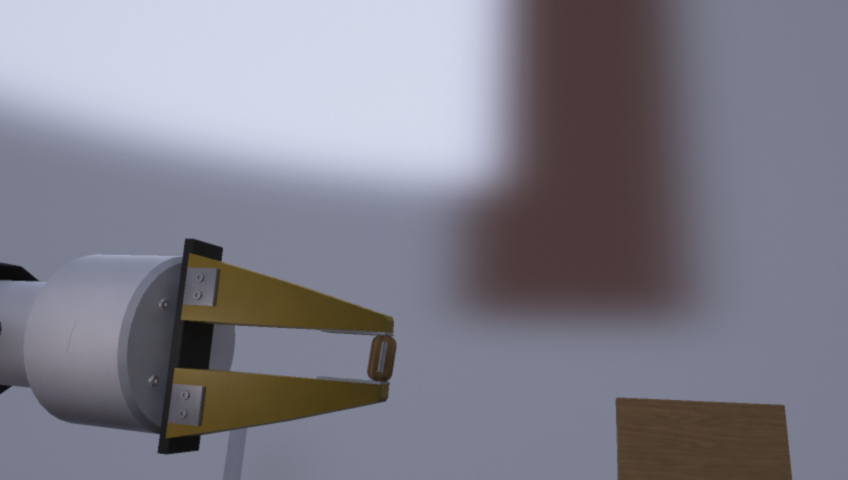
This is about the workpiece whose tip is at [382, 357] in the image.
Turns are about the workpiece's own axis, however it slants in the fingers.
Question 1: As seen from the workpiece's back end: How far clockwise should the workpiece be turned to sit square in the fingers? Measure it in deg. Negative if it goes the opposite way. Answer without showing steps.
5
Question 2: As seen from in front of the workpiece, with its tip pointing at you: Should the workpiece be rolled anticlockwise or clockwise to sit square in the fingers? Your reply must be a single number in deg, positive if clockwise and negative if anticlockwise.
-5
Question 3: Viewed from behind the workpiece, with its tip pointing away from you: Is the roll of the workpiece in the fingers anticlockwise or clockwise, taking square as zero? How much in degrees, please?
anticlockwise, 5°
